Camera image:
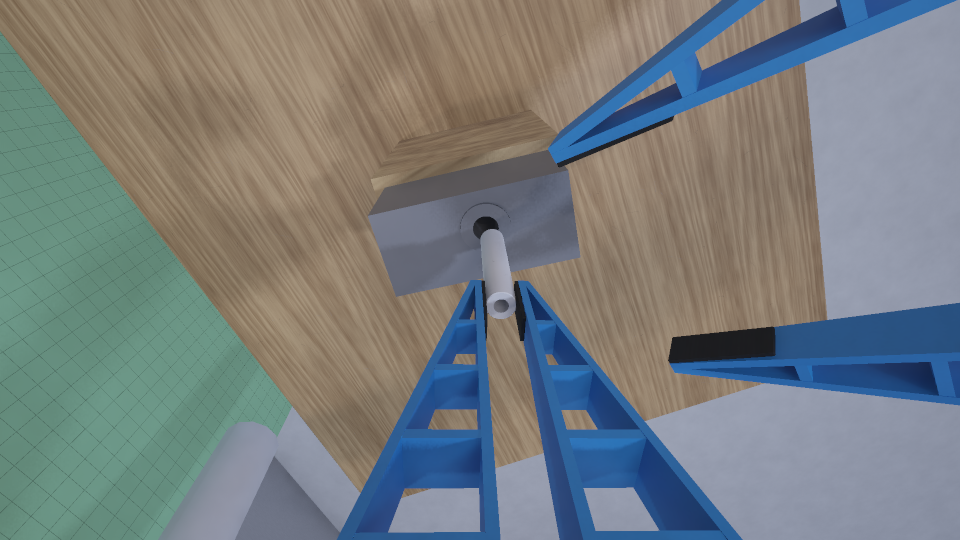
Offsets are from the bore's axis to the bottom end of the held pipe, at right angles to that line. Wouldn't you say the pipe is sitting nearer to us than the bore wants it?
No

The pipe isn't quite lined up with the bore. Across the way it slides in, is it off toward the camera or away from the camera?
away

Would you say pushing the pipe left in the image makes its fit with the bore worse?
No

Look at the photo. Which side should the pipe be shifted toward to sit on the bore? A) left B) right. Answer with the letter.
A

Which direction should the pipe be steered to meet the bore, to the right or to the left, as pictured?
It should be steered to the left.
